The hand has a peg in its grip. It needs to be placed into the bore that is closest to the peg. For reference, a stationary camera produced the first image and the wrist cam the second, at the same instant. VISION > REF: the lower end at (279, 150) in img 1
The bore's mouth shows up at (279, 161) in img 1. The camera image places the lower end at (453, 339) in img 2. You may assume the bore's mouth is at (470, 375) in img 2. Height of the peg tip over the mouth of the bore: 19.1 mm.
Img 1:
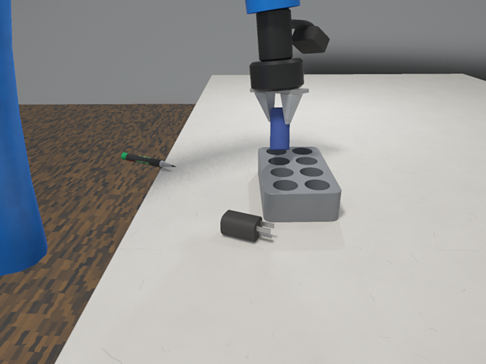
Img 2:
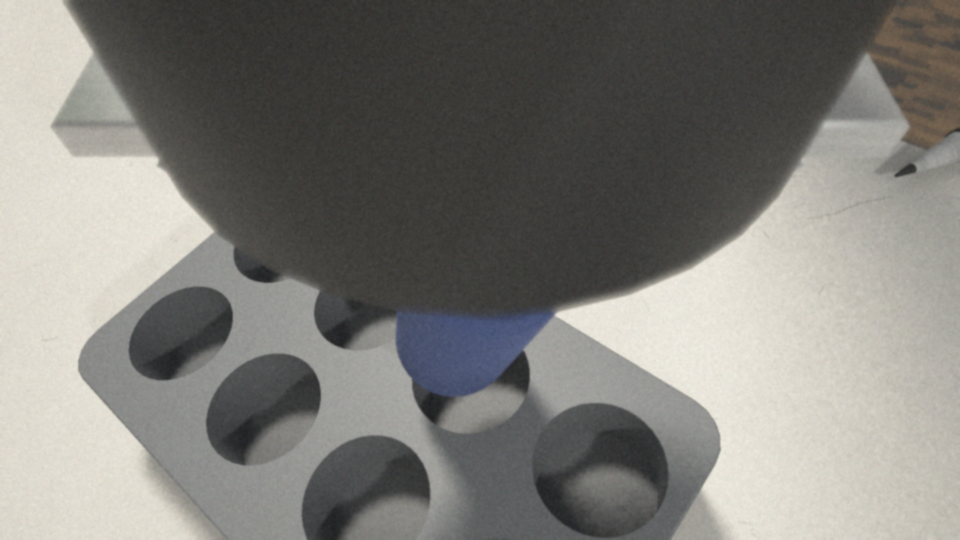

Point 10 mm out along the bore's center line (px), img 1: (279, 155)
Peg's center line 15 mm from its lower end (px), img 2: (460, 324)
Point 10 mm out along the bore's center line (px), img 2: (465, 359)
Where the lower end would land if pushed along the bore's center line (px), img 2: (464, 370)
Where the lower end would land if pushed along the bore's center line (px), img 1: (279, 161)
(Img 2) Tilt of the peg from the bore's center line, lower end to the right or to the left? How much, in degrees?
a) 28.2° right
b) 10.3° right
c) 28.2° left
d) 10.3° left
d
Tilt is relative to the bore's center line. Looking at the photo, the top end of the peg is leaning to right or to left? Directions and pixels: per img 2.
right
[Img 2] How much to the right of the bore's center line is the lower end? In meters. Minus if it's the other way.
-0.0013
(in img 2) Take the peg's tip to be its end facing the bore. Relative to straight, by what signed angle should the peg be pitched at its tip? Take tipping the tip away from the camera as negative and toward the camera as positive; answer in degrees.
+18.0°
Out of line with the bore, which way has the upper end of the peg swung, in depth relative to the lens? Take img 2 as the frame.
Toward the lens
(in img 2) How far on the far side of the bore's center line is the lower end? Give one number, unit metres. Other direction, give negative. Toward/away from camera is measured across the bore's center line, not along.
0.0019
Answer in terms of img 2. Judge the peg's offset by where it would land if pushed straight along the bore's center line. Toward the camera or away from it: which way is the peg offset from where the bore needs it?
Away
